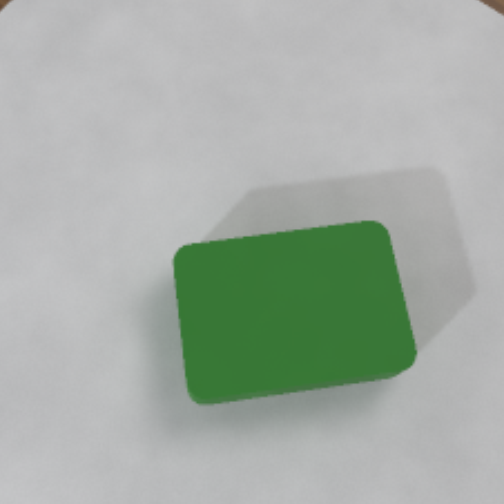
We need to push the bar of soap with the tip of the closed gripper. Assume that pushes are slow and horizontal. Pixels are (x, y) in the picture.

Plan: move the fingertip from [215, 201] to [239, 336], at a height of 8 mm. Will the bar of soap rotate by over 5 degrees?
Yes
